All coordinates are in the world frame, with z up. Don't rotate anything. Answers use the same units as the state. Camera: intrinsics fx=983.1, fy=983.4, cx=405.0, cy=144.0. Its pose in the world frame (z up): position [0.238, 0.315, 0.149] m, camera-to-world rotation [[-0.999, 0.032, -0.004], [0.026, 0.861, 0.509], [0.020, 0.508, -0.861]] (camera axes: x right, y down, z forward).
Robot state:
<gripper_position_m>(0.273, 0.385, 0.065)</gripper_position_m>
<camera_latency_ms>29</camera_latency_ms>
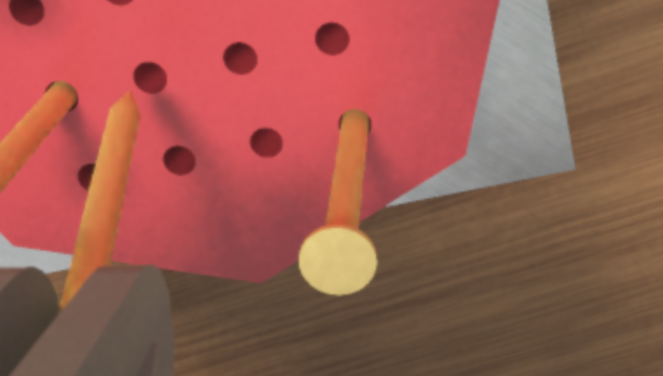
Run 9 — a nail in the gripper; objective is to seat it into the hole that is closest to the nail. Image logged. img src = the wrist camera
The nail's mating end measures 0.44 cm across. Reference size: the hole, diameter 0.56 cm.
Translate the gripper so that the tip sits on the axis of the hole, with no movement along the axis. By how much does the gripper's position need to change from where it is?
(-0.001, 0.001, 0.000)

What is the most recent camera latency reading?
29 ms
